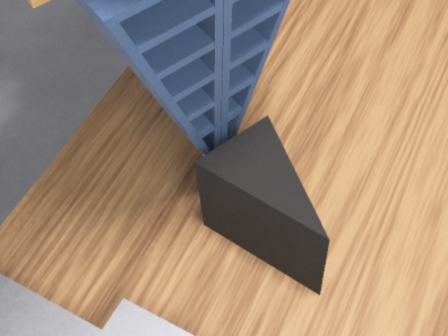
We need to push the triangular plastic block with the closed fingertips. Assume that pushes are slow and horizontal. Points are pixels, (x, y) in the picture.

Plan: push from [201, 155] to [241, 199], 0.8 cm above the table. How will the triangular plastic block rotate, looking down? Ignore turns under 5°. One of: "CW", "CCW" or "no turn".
no turn
